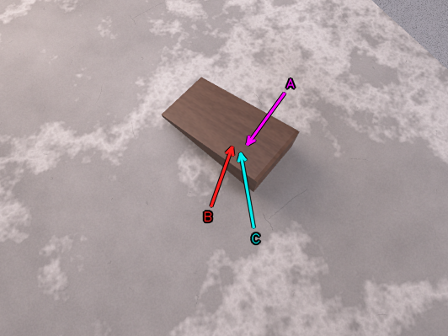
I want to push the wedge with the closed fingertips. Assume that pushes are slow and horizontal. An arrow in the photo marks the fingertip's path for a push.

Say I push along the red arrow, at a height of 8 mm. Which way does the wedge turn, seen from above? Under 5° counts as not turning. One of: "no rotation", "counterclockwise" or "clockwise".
no rotation
